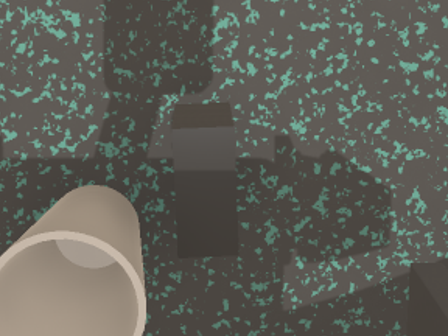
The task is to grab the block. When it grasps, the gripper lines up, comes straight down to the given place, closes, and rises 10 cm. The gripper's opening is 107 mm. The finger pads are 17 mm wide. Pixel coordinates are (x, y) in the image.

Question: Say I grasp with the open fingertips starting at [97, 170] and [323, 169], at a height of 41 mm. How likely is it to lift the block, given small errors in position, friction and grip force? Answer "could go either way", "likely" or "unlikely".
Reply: likely
